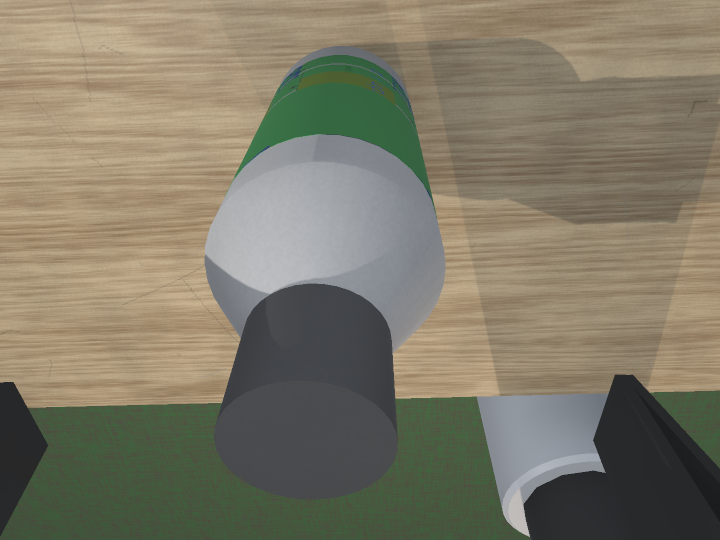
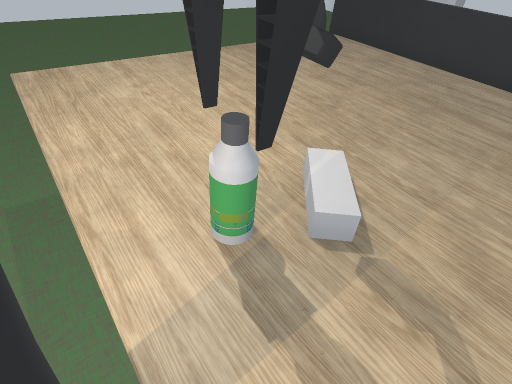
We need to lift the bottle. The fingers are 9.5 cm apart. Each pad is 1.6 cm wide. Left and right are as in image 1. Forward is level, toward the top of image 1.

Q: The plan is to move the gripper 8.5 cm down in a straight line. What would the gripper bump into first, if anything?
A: Nothing
